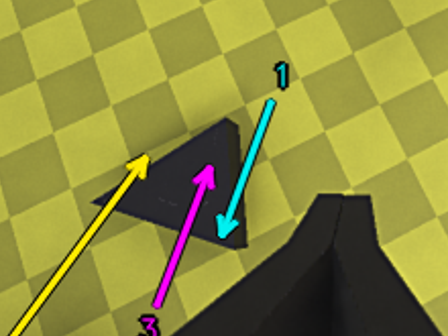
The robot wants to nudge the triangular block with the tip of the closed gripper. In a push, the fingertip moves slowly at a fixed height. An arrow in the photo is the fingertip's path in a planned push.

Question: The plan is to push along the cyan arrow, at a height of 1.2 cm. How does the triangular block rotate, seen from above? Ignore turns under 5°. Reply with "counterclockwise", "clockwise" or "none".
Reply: clockwise
